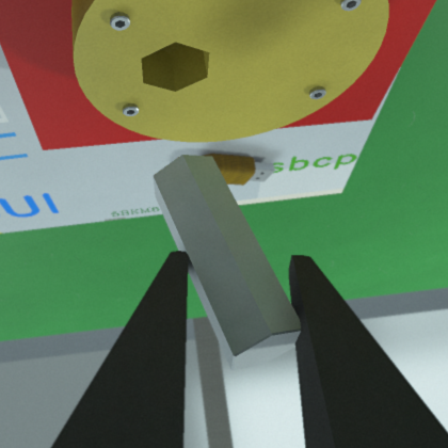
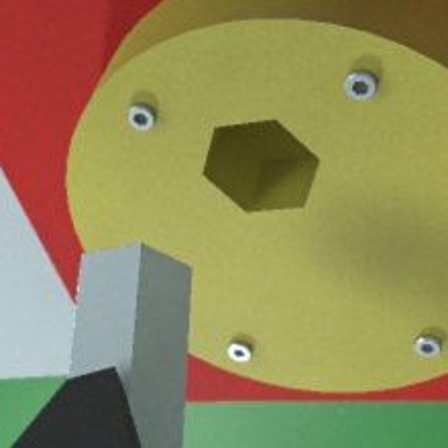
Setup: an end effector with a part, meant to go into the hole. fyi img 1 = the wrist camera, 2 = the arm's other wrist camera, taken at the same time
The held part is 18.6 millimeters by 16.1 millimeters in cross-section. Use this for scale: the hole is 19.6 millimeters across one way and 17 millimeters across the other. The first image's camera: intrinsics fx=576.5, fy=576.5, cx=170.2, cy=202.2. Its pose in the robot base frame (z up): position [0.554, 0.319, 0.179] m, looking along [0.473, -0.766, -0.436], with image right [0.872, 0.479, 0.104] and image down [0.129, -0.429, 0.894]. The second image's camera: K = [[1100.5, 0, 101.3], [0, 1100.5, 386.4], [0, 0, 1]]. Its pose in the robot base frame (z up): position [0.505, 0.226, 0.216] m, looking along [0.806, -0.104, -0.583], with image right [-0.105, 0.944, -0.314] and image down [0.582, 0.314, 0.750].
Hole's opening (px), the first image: (175, 68)
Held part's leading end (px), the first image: (182, 175)
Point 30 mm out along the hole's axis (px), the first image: (189, 170)
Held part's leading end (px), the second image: (133, 276)
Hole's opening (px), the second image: (260, 168)
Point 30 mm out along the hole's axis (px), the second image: (210, 304)
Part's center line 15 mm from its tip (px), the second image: (126, 364)
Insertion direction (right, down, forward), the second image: [0.31, -0.75, 0.58]
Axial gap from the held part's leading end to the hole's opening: 23.8 mm
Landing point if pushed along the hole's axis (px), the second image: (177, 173)
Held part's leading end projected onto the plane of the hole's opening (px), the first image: (173, 100)

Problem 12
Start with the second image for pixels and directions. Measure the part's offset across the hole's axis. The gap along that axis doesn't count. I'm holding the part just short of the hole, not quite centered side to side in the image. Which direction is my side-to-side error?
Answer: Leftward.

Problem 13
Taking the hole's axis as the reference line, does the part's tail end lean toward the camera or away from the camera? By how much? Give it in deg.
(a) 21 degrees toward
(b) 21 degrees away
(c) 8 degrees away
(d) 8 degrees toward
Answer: c

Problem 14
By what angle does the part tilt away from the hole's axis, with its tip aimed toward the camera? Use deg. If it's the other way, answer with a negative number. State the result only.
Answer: 8

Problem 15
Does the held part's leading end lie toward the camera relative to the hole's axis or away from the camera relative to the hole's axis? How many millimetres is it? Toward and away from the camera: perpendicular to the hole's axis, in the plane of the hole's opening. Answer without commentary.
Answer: Away, 7.3 mm

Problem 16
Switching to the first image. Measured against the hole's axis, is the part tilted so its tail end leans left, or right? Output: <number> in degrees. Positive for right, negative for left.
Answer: 15

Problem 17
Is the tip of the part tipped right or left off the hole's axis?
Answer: Left
